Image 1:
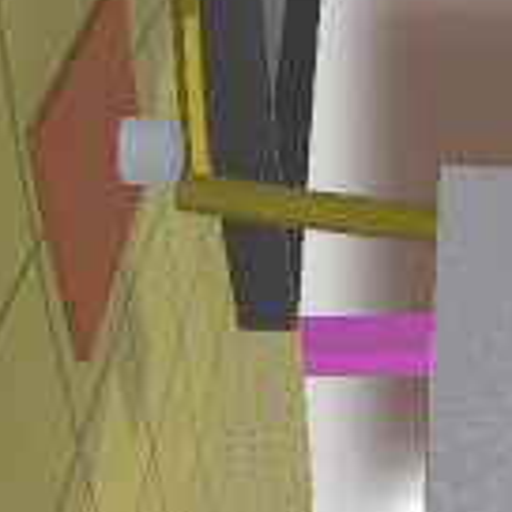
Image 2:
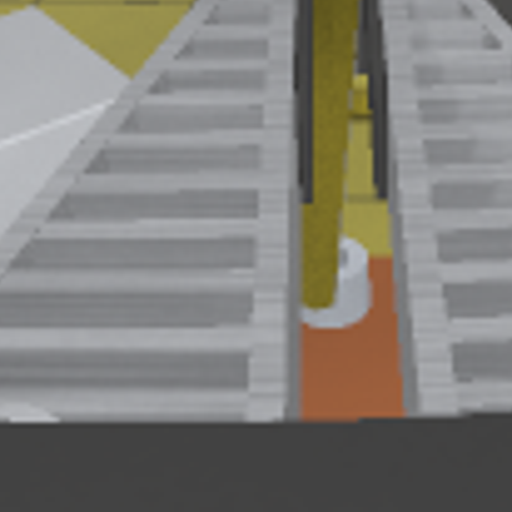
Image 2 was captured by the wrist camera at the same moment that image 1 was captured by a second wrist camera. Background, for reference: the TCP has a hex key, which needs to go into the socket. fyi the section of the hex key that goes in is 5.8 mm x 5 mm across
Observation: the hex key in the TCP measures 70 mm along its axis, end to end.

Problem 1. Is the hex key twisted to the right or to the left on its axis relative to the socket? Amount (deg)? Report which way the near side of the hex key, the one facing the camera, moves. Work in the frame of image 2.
Unclear from this view: probably between 22° left and 14° right. I'd look again from closer, or from another side.
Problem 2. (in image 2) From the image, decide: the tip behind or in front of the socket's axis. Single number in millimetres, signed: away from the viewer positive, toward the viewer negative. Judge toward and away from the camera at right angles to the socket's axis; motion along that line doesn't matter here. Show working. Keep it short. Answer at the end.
Image 2: tip at [315, 298], socket at [328, 258]
Image 1: tip at [177, 190], socket at [176, 151]
Let g be the gap along the axis, d the offset away from image 2's camera, and s the offset to the right in image 2
s ≈ -2.0 mm
In image 2 it looks -5.0 mm out along the axis: 0.8 g + 0.6 d = -5.0
In image 1 it looks 5.6 mm across the axis (down is positive): -0.64 d + 0.77 s = 5.6
Solving: g = 2.1 mm, d = -11.2 mm
So: -11.2
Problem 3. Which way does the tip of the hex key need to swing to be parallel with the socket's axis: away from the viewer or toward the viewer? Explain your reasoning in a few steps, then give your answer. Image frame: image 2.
Tip at [315, 298]
30 mm back along its center line: [329, 101]
If it were straight, that would be at [299, 93]
The difference has a component of 7.6 px toward the viewer
At about 4.34 px/mm, that's 7.6 / 4.34 = 1.8 mm
Its back end leans asin(1.8 / 30) = 3° that way, so its tip points away from the viewer
So: Toward
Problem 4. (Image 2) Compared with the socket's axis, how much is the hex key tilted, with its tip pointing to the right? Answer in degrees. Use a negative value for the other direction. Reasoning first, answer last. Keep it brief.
Tip at [315, 298]
30 mm back along its center line: [329, 101]
If it were straight, that would be at [299, 93]
The difference has a component of 30.1 px to the right
At about 8.7 px/mm, that's 30.1 / 8.7 = 3.5 mm
Its back end leans asin(3.5 / 30) = 7° that way, so its tip points to the left
So: -7
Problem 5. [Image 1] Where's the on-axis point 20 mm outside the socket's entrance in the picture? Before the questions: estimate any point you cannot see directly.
[307, 153]
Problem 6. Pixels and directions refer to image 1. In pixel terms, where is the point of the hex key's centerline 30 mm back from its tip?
[387, 219]
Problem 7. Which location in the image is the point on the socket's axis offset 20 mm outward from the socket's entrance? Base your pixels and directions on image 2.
[318, 131]
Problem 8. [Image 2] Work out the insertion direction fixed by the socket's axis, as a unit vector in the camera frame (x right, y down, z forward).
[0.03, 0.92, 0.39]
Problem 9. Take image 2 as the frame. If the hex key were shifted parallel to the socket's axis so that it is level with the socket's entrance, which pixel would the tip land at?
[316, 311]
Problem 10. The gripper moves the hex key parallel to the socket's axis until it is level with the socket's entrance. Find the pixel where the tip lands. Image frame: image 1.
[162, 190]
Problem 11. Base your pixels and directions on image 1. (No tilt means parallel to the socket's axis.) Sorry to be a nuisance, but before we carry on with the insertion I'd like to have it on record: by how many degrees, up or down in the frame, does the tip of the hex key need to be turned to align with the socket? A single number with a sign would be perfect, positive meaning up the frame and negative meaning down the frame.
-7°
